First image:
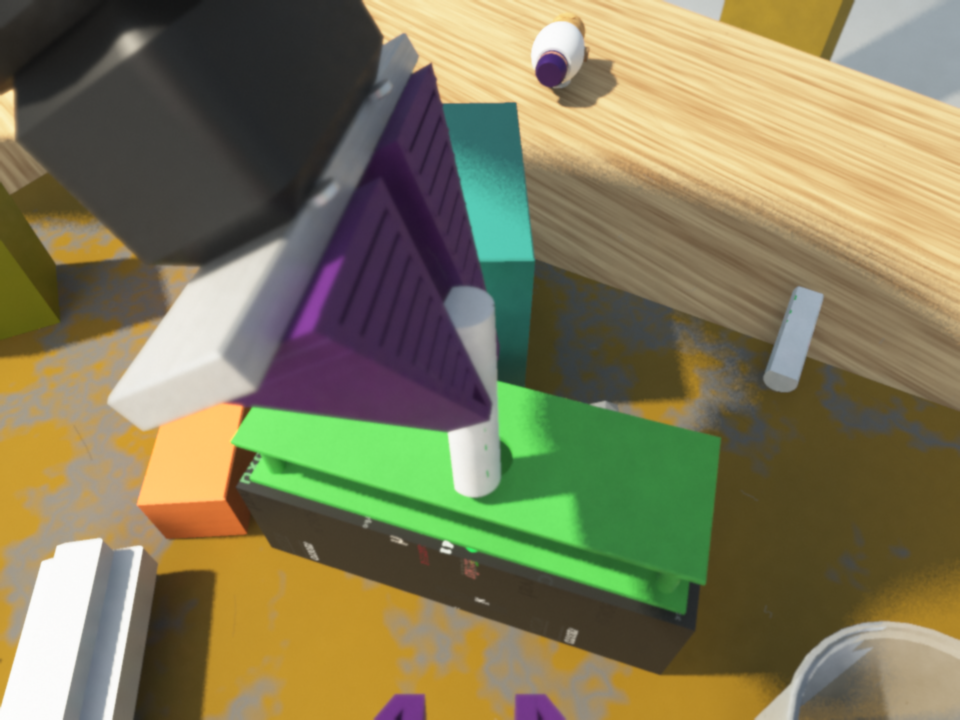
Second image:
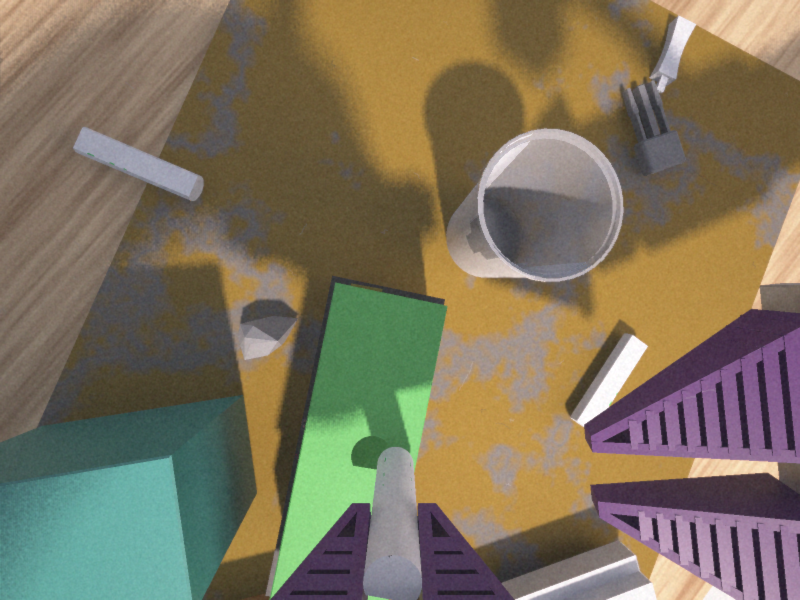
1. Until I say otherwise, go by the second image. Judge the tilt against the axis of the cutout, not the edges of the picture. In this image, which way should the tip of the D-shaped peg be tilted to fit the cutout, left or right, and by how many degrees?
Left, 7 degrees
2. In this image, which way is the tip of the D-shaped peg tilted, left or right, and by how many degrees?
Right, 7 degrees
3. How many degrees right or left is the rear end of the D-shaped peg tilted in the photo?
7° left.
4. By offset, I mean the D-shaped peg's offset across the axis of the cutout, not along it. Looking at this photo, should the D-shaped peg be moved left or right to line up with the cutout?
It should be moved left.
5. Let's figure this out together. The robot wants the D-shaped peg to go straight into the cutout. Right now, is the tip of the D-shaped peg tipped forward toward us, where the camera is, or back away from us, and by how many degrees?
Forward toward us, 2 degrees.
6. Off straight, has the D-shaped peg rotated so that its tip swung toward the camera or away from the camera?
Toward the camera
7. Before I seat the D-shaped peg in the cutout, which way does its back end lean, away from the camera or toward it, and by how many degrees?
Away from the camera, by 2 degrees.
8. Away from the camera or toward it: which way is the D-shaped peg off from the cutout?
away
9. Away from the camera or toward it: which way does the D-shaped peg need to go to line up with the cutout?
toward
